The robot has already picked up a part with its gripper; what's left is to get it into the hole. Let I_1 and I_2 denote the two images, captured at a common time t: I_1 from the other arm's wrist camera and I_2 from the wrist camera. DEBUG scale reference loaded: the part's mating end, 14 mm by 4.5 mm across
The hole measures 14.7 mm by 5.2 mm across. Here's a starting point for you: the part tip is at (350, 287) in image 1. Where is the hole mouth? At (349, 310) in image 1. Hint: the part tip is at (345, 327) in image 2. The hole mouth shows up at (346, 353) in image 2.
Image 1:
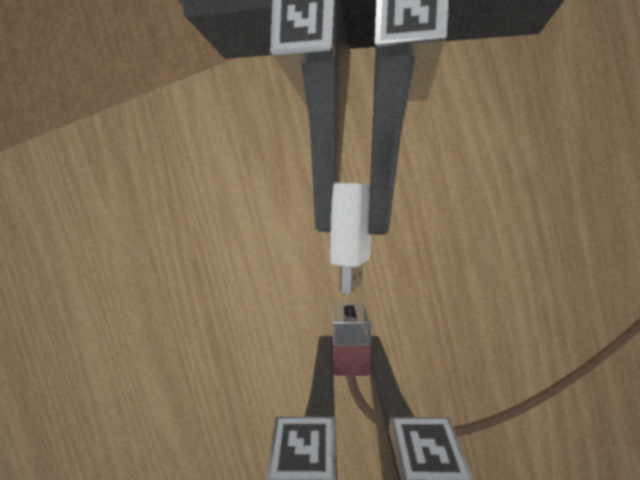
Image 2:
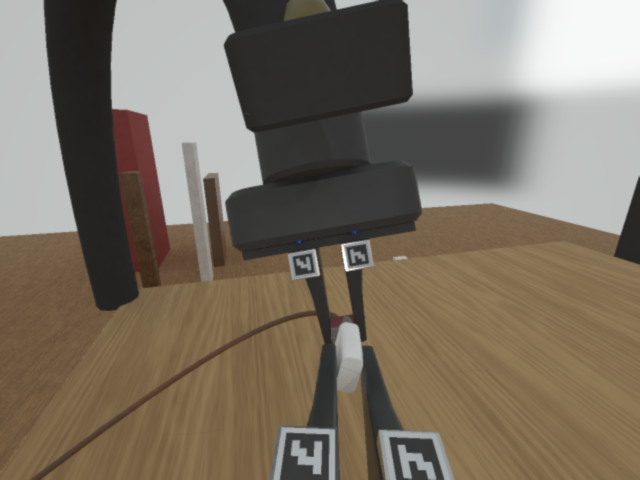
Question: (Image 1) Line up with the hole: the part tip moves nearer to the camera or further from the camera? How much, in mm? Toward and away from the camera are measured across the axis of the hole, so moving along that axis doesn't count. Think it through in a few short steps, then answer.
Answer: Image 1: tip at (350, 287), hole at (349, 310)
Image 2: tip at (345, 327), hole at (346, 353)
Let g be the gap along the axis, d the offset away from image 1's camera, and s the offset to the right in image 1
s ≈ 0.0 mm
In image 1 it looks 7.4 mm out along the axis: 0.93 g + 0.37 d = 7.4
In image 2 it looks -12.2 mm out along the axis: 0.61 g + 0.79 d - 0.02 s = -12.2
Solving: g = 20.4 mm, d = -31.2 mm
So: further, 31.2 mm

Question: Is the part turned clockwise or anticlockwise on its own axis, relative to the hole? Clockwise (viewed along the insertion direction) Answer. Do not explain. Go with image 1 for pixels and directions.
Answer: clockwise
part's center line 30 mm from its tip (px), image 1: (353, 196)
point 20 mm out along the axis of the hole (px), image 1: (350, 266)
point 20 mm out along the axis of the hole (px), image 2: (349, 377)
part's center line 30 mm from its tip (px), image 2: (348, 369)
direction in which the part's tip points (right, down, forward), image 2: [0.02, -0.29, 0.96]
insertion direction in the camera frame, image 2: [0.00, -0.28, 0.96]
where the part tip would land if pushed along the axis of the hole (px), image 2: (342, 308)
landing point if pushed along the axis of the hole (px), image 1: (349, 345)
